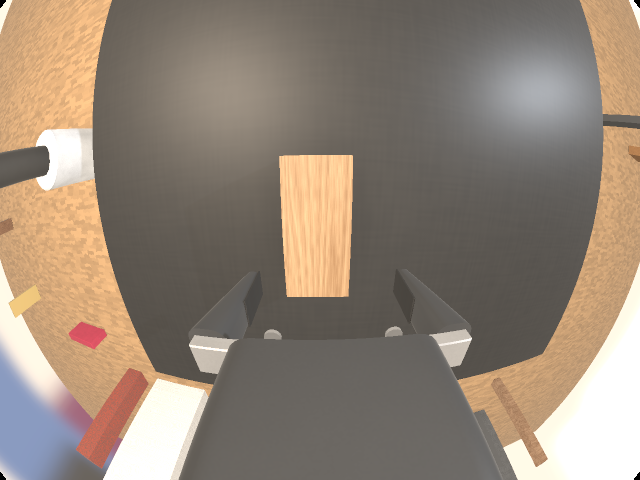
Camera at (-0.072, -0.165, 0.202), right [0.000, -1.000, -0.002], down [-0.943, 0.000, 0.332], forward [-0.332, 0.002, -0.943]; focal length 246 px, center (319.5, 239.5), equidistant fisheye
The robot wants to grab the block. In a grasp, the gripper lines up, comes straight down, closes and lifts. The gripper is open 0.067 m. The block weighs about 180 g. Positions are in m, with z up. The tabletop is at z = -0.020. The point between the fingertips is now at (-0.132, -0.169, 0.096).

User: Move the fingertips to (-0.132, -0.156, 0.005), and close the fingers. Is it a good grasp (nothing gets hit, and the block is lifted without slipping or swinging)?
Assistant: Yes

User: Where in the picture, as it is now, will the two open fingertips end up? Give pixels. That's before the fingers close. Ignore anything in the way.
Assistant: (270, 230) and (349, 228)

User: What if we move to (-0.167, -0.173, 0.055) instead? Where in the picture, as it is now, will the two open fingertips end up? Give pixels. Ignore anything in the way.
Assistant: (284, 298) and (378, 296)

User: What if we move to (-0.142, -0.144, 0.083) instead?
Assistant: (228, 286) and (343, 286)
